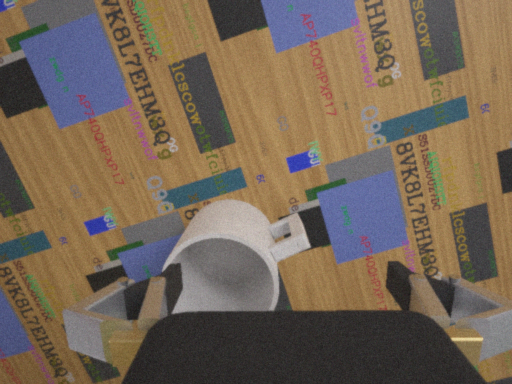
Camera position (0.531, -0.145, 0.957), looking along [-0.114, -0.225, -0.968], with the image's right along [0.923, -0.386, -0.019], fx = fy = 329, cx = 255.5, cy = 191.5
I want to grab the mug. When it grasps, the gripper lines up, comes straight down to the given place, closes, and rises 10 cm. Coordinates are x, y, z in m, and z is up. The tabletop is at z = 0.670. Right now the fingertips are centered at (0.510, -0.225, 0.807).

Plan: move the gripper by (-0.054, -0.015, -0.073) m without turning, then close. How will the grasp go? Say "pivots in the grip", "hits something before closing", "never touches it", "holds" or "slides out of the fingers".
holds

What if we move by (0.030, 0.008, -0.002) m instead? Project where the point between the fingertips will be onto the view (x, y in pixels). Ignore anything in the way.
(335, 239)

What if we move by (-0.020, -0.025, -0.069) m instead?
(264, 267)

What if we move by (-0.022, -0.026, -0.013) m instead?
(262, 315)

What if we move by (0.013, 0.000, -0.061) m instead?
(295, 224)

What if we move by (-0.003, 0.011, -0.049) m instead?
(268, 223)

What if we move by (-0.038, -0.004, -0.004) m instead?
(220, 301)

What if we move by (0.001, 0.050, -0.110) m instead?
(253, 153)

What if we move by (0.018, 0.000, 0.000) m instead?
(316, 263)
